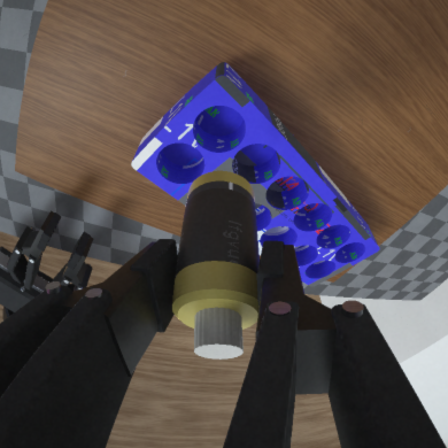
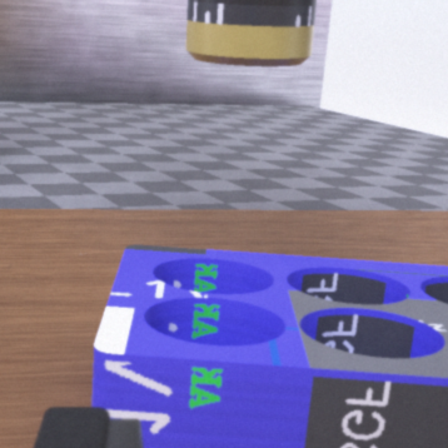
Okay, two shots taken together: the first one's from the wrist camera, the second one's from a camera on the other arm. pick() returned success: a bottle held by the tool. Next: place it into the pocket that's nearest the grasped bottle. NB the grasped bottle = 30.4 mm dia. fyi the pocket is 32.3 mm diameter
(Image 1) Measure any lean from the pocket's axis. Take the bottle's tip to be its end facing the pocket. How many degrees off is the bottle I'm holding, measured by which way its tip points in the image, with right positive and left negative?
3°
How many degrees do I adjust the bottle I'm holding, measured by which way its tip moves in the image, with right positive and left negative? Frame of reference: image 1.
-3°
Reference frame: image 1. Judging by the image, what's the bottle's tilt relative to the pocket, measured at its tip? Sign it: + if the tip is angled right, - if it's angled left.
3°
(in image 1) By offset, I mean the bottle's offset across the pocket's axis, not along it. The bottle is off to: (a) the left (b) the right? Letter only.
b
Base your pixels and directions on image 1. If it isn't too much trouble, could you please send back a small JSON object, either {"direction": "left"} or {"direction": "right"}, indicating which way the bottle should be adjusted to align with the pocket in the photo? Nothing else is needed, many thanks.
{"direction": "left"}
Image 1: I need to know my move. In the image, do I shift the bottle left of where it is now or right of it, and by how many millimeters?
Left of it, 1.6 mm
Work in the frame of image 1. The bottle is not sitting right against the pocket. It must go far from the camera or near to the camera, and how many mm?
Near to the camera, by 4.1 mm.
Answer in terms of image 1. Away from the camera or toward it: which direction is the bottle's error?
Away from the camera.
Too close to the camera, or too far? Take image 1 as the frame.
Too far.
